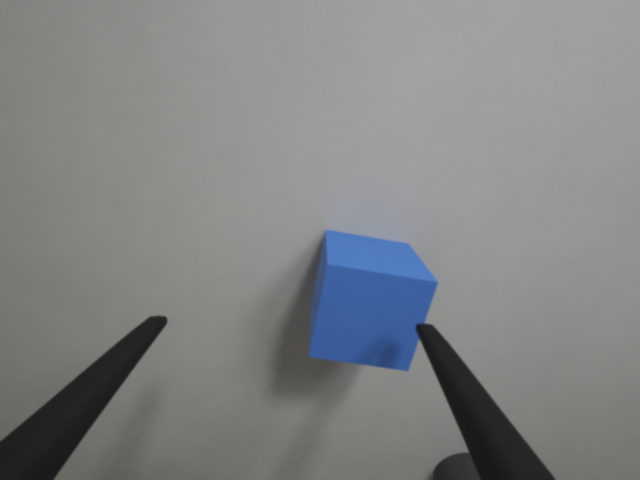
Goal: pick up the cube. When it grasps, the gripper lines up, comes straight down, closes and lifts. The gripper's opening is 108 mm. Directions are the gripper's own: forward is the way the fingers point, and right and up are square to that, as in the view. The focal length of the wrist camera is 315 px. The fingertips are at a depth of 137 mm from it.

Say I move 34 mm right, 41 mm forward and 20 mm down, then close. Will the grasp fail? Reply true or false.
false
